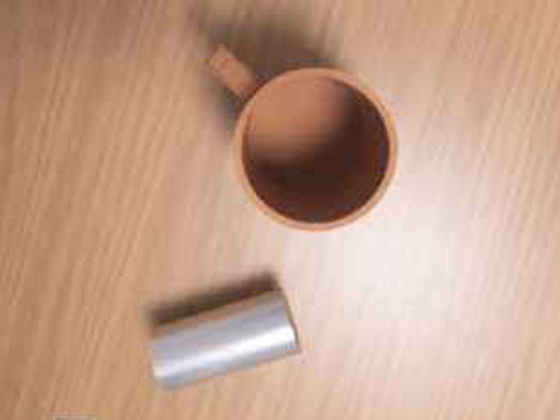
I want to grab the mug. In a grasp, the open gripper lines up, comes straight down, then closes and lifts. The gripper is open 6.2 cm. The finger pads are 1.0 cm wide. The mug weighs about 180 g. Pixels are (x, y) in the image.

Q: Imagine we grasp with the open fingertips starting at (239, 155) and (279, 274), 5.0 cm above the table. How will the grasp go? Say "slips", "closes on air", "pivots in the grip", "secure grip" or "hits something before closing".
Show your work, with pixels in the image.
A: Way in: a finger hits the mug at (235, 163).
Answer: hits something before closing
